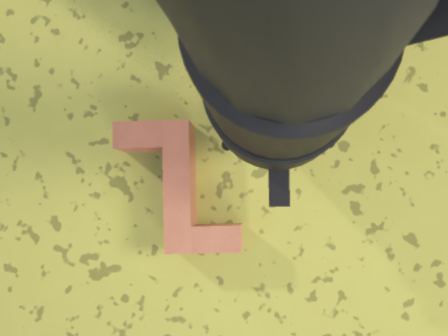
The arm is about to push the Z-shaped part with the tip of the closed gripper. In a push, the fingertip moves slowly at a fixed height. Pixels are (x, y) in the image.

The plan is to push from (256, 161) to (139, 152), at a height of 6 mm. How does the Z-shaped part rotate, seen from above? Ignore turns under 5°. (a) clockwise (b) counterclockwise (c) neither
b
